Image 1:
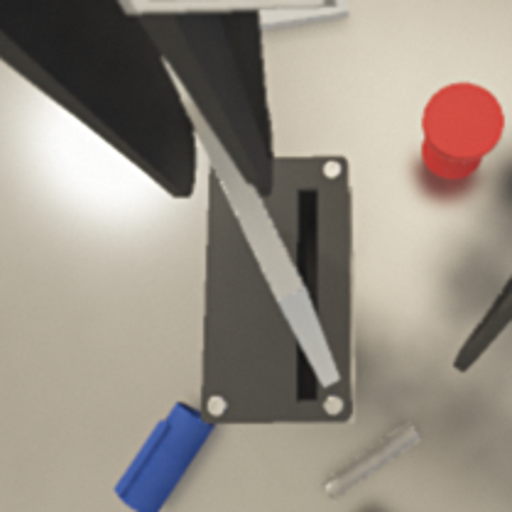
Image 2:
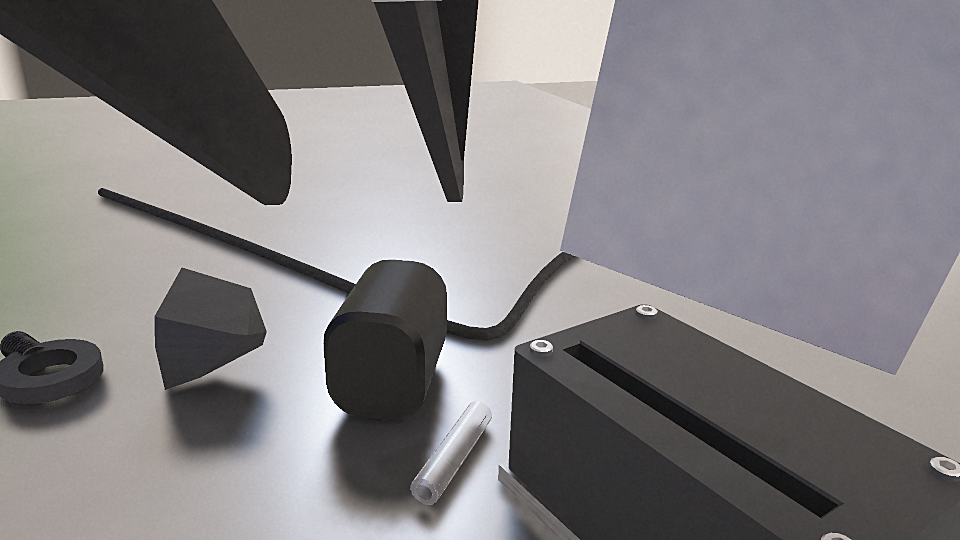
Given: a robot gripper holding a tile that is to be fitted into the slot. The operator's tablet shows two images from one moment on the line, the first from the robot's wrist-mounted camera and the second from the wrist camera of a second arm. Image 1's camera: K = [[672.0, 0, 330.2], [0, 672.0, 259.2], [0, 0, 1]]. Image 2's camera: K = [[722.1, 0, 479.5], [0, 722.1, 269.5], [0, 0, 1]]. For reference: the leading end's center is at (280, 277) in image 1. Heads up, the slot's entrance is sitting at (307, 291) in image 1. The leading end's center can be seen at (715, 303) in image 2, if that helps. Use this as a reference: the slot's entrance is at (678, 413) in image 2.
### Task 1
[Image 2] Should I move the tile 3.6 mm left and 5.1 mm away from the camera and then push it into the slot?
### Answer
No. That move goes the wrong way. Swing the tile's tail end 8.0° left and 2.9° away from the camera, pivoting on its leading end. Turn it 26.3° clockwise, as seen from its tail end. Shift the tile 3.6 mm left and 5.1 mm towards the camera. Then slide it straight in.
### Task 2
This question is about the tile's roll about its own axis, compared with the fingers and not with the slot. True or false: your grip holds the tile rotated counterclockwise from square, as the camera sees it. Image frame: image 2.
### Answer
True
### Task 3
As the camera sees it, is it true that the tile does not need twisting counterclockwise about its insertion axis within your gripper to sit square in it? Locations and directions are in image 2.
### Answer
Yes
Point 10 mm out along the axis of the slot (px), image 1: (305, 286)
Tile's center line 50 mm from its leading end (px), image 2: (800, 62)
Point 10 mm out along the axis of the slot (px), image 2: (685, 373)
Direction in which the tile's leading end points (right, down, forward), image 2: [-0.14, 0.87, 0.48]
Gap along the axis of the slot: 25.1 mm
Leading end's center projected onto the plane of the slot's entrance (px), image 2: (697, 404)
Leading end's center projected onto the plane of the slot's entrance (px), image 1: (288, 291)
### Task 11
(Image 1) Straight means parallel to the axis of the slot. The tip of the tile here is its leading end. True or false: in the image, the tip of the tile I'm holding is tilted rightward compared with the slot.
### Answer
True
